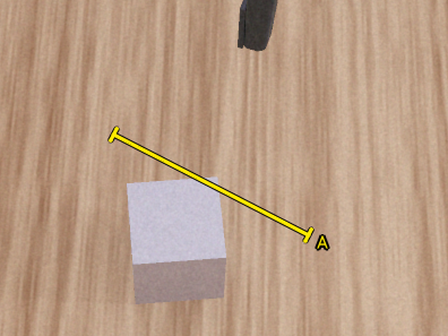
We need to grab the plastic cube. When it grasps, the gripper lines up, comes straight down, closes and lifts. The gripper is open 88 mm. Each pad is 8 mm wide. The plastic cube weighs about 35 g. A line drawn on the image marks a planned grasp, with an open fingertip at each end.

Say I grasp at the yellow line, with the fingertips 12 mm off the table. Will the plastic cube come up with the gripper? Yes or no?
No
